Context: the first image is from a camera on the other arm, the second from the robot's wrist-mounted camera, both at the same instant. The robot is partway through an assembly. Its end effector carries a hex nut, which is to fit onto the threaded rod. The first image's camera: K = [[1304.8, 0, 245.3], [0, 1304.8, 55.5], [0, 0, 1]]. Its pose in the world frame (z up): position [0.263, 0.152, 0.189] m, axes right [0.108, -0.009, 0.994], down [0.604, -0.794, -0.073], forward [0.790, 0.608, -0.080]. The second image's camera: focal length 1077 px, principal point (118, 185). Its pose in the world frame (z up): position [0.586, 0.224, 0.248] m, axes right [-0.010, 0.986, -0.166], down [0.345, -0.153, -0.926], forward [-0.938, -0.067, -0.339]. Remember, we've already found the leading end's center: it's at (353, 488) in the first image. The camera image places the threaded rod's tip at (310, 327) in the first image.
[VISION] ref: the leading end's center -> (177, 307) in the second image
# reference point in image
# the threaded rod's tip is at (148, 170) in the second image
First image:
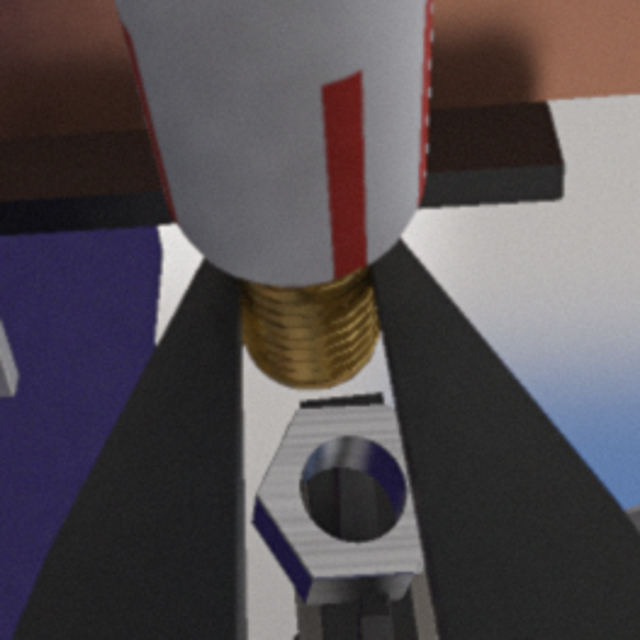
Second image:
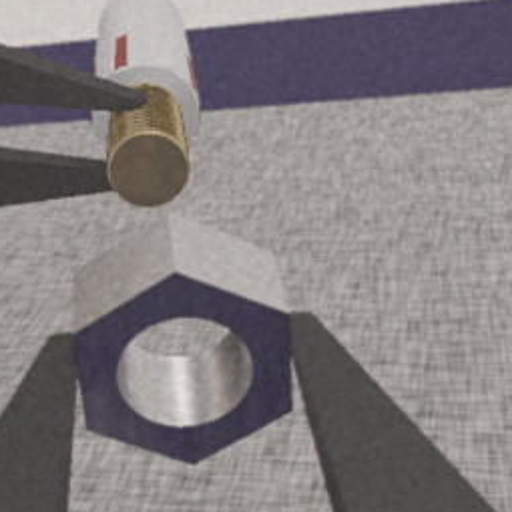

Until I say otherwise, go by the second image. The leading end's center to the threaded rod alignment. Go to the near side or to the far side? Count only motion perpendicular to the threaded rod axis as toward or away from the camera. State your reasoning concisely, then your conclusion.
The second image: leading end at (177, 307), threaded rod at (148, 170)
The first image: leading end at (353, 488), threaded rod at (310, 327)
Let g be the gap along the axis, d the offset away from the second image's camera, and s the offset to the right in the second image
s ≈ 2.9 mm
In the second image it looks 18.1 mm out along the axis: 0.35 g + 0.94 d - 0.02 s = 18.1
In the first image it looks 24.2 mm out along the axis: 0.43 g + 0.03 d - 0.9 s = 24.2
Solving: g = 62.6 mm, d = -4.0 mm
Answer: far side
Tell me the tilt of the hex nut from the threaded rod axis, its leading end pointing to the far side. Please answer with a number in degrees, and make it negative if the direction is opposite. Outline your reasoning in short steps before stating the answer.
If it were straight, the hex nut would be seen about 28° from end-on
It's seen about 36° from end-on
Its rear end leans 36 - 28 = 8° to the far side, so its leading end points to the near side
Answer: -8
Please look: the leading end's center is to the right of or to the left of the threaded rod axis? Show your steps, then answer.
Leading end at (177, 307), threaded rod at (148, 170)
Gap along the axis ≈ 61.9 mm
Pushed straight on, it lands at (162, 149)
Its miss has a component of 15.5 px right
Scale that way ≈ 5.39 px/mm
Offset = 15.5 / 5.39 = 2.9 mm
Answer: right
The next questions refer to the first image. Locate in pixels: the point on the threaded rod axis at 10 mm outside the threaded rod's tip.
(314, 364)
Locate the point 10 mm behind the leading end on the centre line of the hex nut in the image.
(346, 509)
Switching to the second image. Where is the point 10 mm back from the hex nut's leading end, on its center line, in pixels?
(182, 355)
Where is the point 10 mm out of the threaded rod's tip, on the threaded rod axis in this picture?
(149, 190)
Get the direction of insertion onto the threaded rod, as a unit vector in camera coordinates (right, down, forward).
[0.01, -0.37, 0.93]
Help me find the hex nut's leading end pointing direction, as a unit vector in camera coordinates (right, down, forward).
[-0.02, -0.48, 0.87]
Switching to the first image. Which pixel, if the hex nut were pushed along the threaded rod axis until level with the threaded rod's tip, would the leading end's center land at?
(342, 299)
